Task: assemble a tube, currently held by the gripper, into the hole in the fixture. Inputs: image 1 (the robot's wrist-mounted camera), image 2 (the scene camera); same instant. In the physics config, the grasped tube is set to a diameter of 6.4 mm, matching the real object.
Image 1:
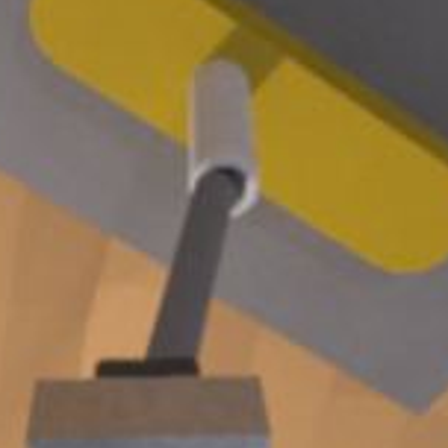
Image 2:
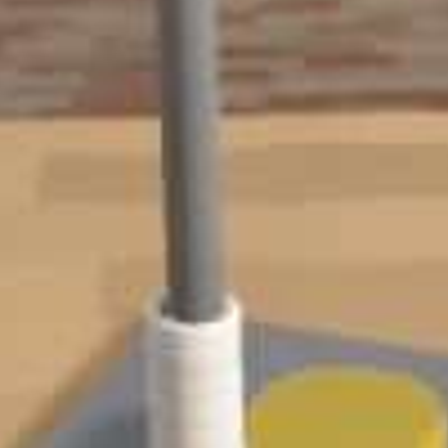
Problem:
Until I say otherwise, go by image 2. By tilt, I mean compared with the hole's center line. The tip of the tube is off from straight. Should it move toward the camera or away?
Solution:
toward
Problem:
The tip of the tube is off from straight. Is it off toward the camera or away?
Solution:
away
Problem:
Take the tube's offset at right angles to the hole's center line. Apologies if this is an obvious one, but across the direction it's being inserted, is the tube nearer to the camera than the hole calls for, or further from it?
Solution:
nearer
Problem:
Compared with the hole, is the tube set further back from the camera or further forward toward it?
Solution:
Further forward
